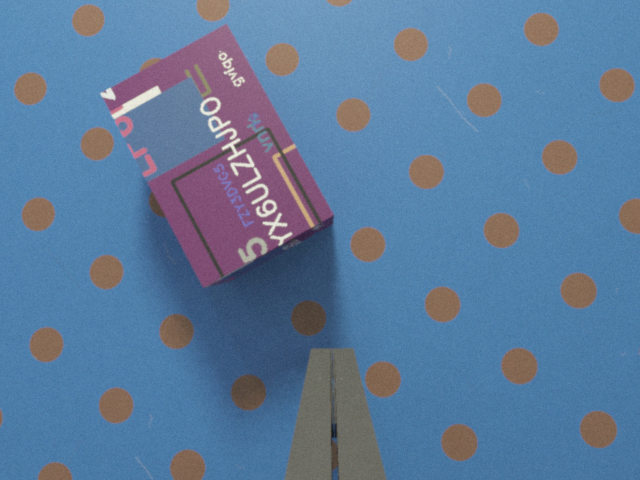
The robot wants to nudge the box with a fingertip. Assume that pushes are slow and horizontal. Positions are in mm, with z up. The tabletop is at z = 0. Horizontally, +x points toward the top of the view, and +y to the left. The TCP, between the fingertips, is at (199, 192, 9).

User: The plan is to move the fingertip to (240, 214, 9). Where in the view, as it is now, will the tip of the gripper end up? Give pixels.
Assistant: (267, 231)

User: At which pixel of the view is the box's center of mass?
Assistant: (227, 164)

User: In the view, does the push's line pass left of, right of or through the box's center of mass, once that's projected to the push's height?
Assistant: Through it

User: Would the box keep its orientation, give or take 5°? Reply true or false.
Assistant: true

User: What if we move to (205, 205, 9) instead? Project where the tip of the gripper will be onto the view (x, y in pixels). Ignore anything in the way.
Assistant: (293, 337)
